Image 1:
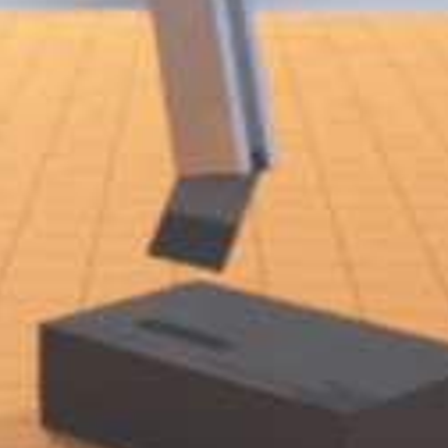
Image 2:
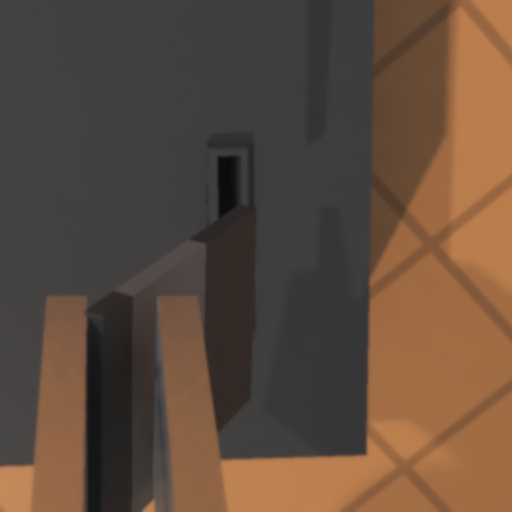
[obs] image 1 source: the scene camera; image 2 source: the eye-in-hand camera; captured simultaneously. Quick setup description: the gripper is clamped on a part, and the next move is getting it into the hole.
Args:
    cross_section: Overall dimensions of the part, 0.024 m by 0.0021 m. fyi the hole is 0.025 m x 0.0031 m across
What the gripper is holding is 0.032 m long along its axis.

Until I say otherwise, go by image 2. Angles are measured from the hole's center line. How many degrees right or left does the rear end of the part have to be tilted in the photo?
32° right.
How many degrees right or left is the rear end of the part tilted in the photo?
32° left.
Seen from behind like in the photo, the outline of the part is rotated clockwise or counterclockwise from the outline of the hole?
clockwise
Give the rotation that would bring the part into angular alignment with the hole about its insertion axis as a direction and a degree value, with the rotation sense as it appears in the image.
anticlockwise 2 deg
